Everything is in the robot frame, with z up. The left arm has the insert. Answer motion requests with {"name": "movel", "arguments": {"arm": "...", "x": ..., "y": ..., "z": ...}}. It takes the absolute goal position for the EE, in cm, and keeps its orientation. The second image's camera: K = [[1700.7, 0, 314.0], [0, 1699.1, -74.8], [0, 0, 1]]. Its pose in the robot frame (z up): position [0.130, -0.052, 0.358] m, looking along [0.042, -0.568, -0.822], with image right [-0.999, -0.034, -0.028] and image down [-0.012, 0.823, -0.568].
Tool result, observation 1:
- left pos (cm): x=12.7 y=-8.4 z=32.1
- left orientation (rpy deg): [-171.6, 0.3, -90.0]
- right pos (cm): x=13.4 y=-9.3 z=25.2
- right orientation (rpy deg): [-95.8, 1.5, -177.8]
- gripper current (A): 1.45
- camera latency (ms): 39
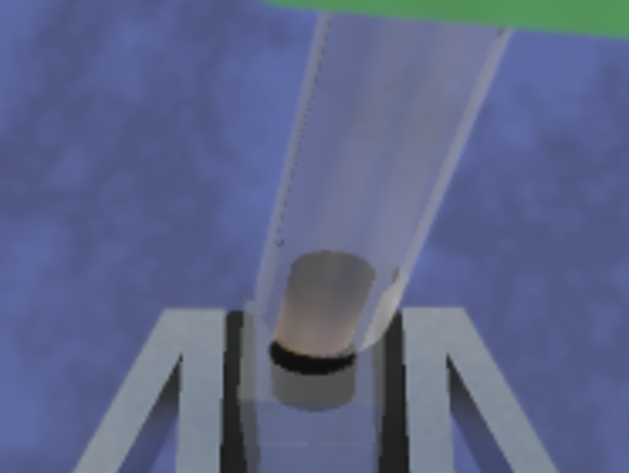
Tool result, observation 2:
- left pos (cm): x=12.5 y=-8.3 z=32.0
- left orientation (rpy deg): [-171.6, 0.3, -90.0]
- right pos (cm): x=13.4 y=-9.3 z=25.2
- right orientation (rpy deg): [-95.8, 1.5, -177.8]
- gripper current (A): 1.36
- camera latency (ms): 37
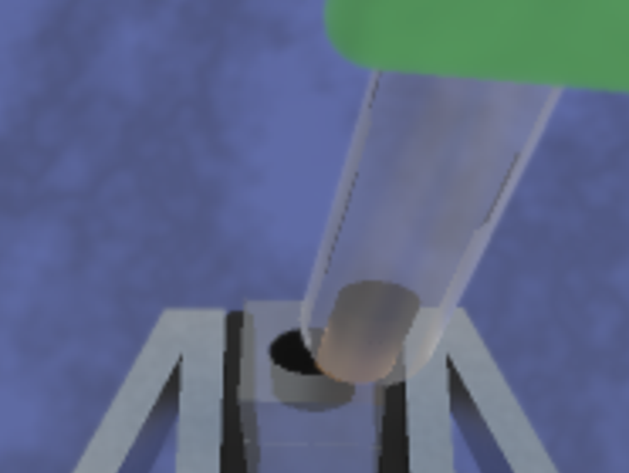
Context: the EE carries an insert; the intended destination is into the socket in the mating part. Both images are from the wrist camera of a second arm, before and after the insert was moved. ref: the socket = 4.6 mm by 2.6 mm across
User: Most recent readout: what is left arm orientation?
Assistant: [-171.6, 0.3, -90.0]
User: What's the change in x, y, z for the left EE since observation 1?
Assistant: x=-0.2 y=0.1 z=-0.1
